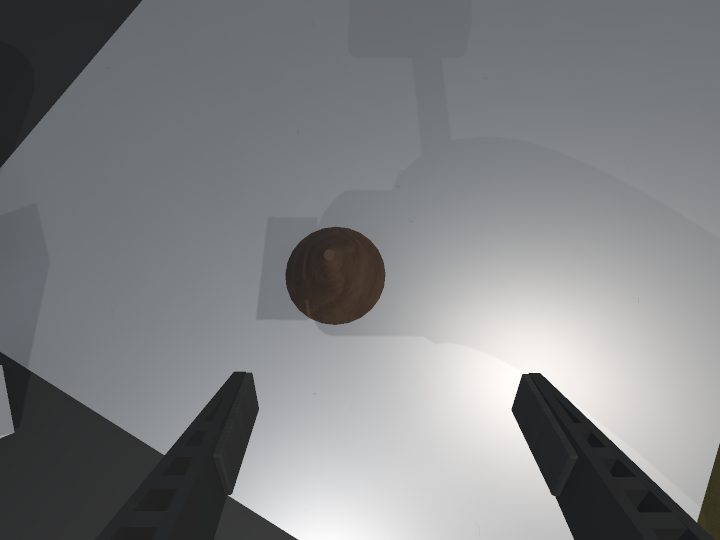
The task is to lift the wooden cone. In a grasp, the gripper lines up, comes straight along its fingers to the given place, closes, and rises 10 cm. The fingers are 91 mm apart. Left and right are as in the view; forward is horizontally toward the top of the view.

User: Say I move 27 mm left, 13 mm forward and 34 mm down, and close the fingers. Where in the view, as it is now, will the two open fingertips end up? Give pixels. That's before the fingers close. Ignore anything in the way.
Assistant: (219, 350) and (419, 351)

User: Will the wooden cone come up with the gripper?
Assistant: No
